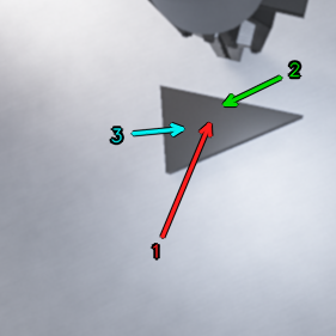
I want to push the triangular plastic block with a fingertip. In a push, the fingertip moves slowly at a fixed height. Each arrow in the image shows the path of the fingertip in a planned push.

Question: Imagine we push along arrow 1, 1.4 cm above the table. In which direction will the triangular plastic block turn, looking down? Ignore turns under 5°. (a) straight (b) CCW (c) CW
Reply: c
